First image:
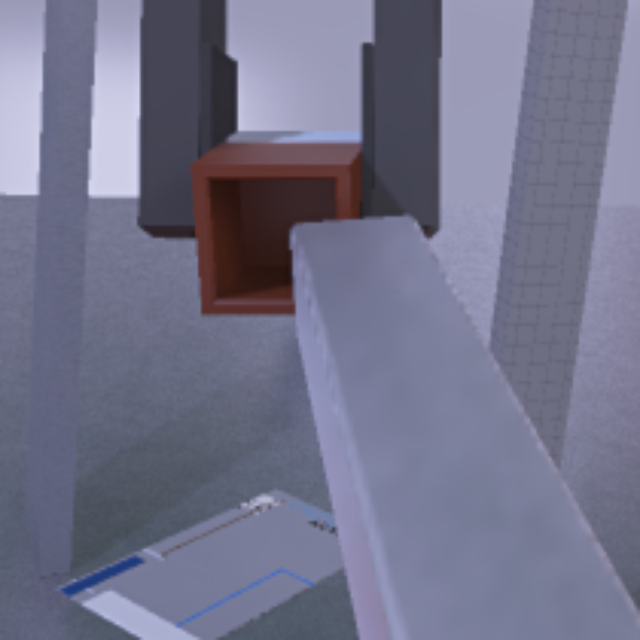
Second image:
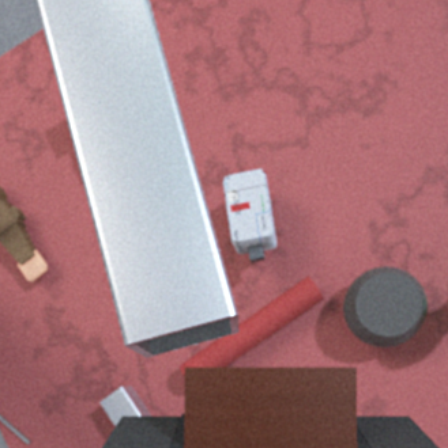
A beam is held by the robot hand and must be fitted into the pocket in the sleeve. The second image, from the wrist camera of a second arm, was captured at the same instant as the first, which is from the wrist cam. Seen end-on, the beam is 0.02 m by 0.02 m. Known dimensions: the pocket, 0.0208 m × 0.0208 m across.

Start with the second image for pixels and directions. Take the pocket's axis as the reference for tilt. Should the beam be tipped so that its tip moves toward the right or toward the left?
Its tip should move toward the left.
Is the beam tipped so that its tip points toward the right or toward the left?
Its tip points toward the right.
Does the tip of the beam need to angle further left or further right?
Further left
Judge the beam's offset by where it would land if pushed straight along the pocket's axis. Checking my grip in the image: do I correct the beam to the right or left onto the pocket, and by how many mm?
Right, 14.2 mm
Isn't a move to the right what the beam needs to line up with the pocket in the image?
Yes
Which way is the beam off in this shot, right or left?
It's off to the left.
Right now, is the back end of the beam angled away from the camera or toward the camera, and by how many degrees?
Away from the camera, 4 degrees
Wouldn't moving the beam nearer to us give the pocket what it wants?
Yes
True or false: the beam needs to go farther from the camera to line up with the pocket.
False
